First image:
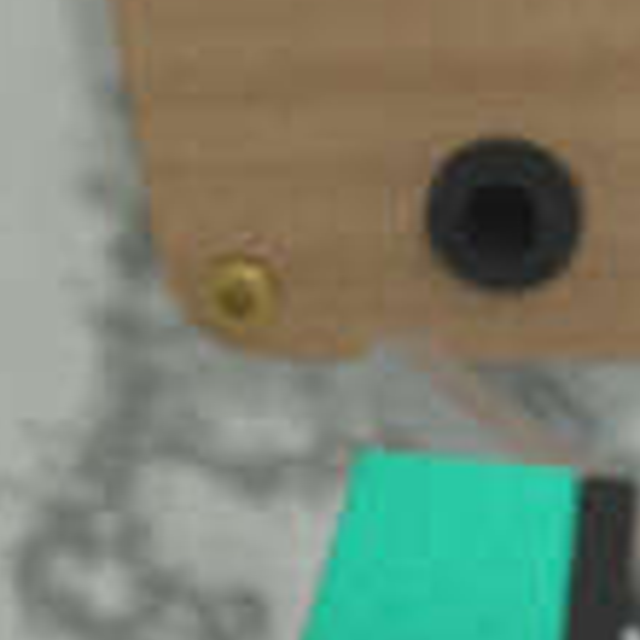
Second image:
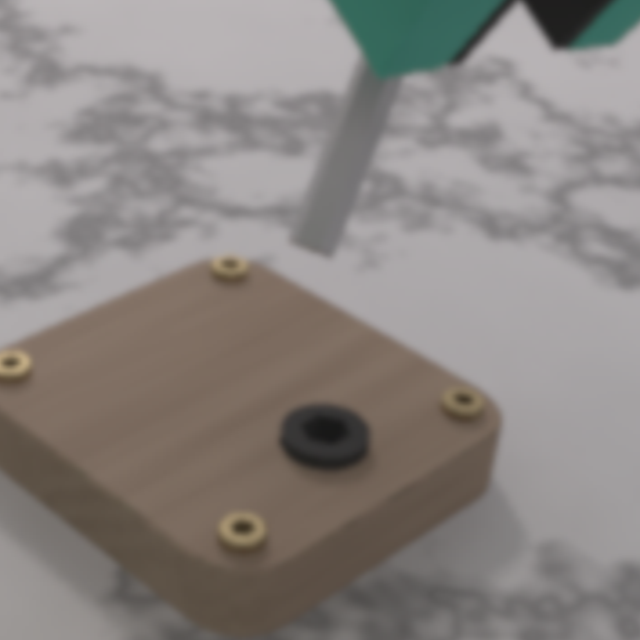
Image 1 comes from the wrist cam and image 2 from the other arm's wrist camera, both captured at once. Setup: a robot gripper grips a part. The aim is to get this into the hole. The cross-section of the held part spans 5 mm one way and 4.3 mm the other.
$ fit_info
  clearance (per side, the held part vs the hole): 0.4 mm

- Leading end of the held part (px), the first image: (396, 370)
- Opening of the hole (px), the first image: (502, 223)
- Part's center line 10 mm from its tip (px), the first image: (473, 433)
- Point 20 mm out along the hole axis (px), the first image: (450, 388)
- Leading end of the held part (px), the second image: (309, 250)
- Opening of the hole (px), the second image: (325, 429)
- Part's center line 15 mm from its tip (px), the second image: (363, 112)
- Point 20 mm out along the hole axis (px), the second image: (341, 271)
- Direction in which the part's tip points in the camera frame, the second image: [-0.35, 0.90, 0.26]
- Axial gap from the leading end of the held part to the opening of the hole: 2.21 cm
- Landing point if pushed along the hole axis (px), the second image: (295, 427)
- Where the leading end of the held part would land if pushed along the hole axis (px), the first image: (461, 188)
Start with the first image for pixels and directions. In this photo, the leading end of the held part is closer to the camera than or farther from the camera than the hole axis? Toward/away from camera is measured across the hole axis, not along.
Closer
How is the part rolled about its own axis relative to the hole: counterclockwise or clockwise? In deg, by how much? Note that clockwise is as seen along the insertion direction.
Clockwise, 1°
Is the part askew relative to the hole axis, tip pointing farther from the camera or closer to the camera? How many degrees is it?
Farther, 21°
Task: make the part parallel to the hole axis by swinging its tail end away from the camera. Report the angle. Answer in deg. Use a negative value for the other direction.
+21
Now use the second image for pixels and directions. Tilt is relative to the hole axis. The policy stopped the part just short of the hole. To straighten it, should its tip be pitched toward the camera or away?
Its tip should be pitched away from the camera.
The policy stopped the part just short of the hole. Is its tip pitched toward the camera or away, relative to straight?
Its tip is pitched toward the camera.
